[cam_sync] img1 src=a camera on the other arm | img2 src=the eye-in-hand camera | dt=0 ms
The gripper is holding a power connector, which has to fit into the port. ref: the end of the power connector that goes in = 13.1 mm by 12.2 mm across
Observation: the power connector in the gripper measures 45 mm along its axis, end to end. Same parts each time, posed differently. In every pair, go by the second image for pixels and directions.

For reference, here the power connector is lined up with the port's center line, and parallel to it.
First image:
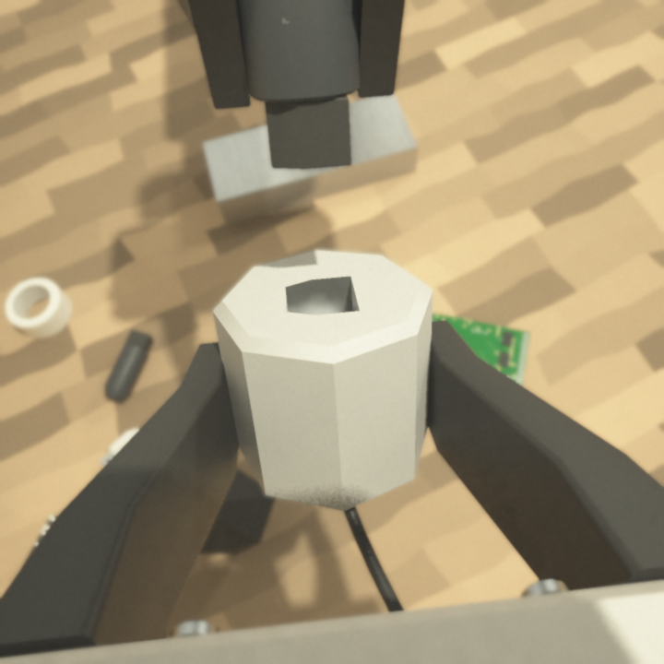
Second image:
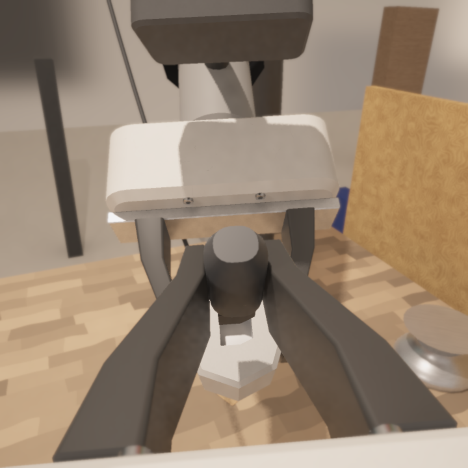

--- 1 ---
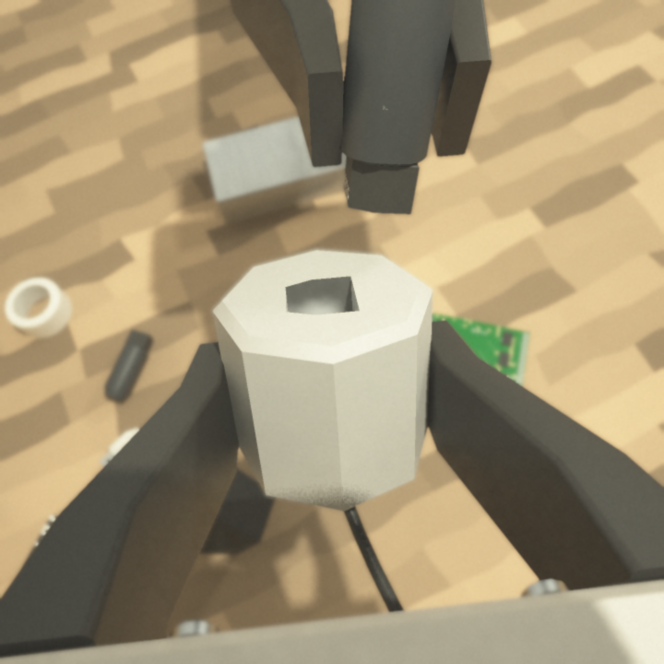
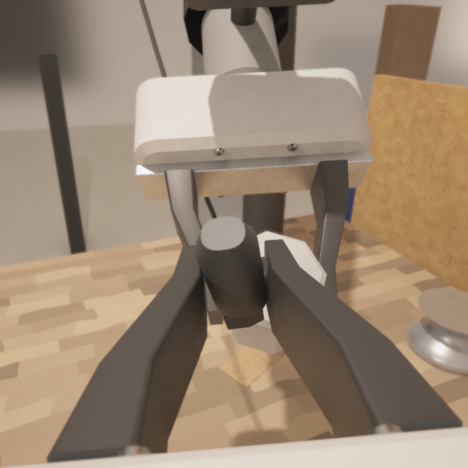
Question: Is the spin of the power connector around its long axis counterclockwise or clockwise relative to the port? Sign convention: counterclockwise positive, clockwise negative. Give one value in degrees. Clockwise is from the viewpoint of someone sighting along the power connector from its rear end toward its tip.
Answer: 0.0
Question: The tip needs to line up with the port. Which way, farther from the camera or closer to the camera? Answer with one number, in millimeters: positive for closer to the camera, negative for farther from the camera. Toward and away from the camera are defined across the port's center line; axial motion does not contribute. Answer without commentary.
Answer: -20.3
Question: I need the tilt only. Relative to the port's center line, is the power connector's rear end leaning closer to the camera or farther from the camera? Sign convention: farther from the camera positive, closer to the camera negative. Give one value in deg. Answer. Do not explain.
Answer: 4.8
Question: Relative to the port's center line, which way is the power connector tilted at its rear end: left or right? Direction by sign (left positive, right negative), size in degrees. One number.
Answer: 8.9
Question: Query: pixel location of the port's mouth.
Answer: [274, 272]

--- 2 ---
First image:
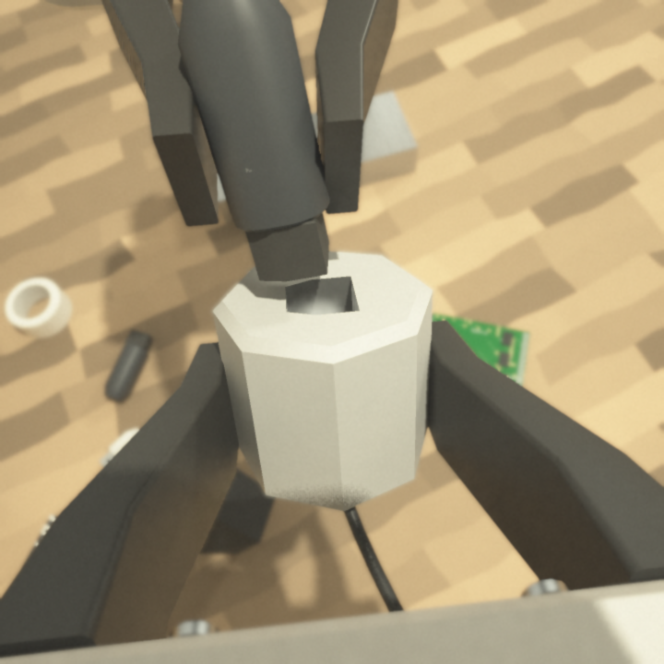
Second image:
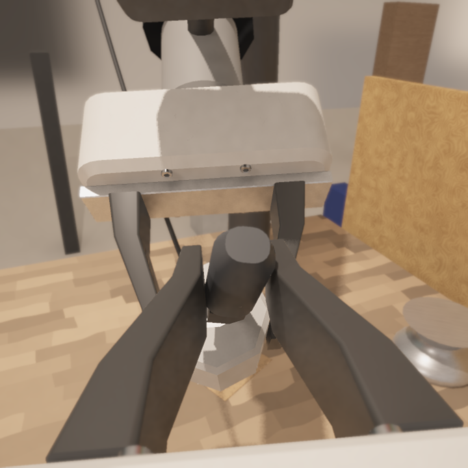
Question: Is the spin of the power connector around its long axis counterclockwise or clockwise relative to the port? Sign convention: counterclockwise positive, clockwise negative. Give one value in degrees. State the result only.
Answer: -6.4
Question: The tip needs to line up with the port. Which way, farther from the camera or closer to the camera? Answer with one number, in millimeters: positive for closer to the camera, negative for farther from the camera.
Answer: -1.6
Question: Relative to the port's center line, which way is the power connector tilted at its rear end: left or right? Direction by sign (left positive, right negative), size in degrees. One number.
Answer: -8.0
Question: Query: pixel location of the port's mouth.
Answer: [215, 307]

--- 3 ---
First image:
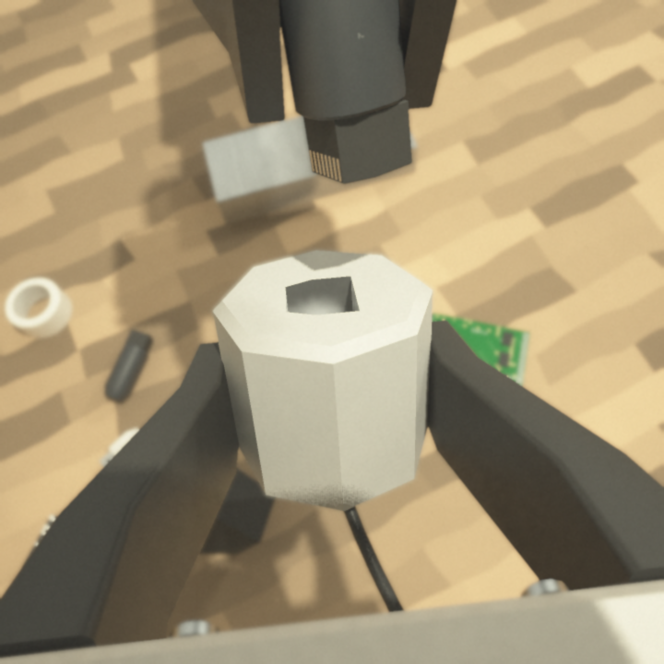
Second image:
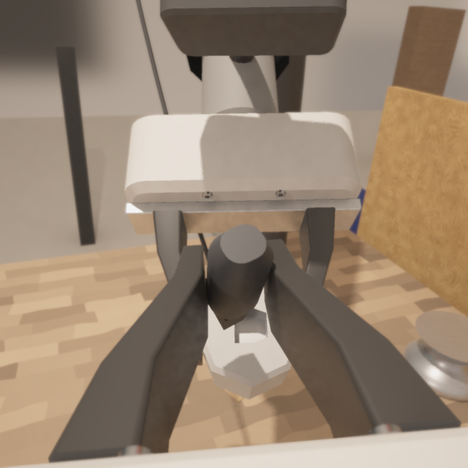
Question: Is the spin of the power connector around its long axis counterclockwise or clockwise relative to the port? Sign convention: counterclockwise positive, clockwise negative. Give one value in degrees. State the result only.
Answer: 28.8
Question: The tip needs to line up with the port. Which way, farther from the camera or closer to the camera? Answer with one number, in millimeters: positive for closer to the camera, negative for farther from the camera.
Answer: -0.4
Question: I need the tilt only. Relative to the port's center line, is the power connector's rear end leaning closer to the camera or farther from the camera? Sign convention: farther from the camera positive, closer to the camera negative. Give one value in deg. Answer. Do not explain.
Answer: 1.3
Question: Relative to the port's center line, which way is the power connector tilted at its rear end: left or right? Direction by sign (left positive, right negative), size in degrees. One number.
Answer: -4.9
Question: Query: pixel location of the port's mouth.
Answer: [250, 325]

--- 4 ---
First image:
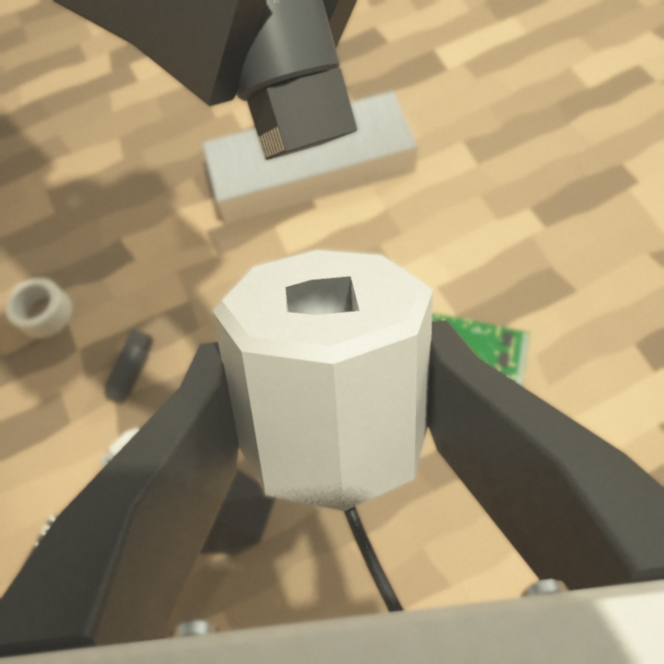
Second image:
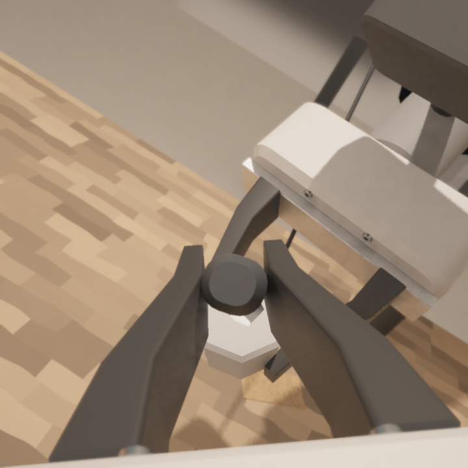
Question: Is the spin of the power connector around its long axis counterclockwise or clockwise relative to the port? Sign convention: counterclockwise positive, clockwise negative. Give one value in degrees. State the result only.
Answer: 26.2
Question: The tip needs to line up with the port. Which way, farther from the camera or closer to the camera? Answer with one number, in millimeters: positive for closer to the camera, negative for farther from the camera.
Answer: -2.3
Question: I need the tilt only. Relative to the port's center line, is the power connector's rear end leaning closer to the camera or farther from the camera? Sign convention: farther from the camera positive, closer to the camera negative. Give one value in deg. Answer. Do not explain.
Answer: -20.7
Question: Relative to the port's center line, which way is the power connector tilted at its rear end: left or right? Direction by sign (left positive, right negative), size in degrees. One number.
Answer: 2.1
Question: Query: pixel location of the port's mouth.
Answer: [244, 307]
